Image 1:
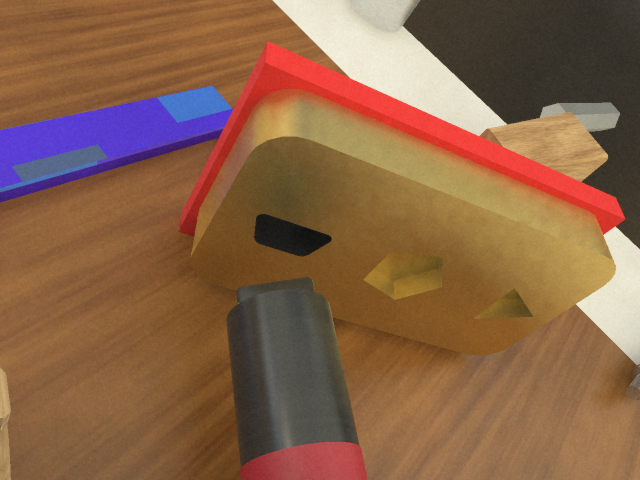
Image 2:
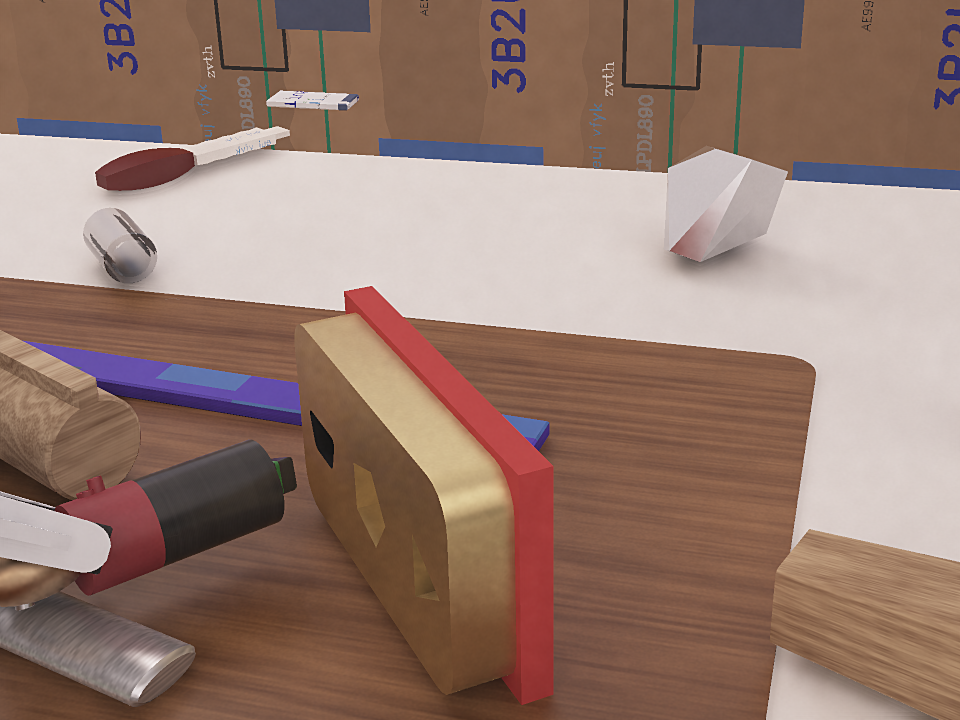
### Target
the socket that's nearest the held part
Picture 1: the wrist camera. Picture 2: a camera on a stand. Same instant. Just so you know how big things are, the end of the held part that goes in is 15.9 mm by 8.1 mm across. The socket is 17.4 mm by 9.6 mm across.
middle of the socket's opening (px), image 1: [288, 237]
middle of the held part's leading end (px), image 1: [275, 291]
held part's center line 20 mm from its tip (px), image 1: [288, 381]
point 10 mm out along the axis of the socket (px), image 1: [286, 275]
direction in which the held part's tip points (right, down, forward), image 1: [-0.18, -0.81, 0.55]
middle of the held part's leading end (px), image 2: [283, 473]
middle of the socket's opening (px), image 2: [322, 441]
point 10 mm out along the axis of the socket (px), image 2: [282, 451]
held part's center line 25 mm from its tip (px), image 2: [186, 509]
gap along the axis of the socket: 10.1 mm
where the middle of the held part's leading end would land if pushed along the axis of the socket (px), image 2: [324, 463]
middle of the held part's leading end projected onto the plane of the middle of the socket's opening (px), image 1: [277, 253]
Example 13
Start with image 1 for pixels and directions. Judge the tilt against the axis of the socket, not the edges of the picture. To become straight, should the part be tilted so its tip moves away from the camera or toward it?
It should be tilted so its tip moves away from the camera.
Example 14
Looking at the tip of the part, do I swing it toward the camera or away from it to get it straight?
Away
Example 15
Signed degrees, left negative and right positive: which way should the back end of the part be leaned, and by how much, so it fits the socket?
-10°
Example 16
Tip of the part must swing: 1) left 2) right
2
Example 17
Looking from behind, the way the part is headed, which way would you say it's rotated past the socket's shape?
Counterclockwise.
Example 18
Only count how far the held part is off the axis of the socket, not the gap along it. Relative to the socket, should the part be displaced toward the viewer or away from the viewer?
Toward the viewer
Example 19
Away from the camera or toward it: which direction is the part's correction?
Toward the camera.
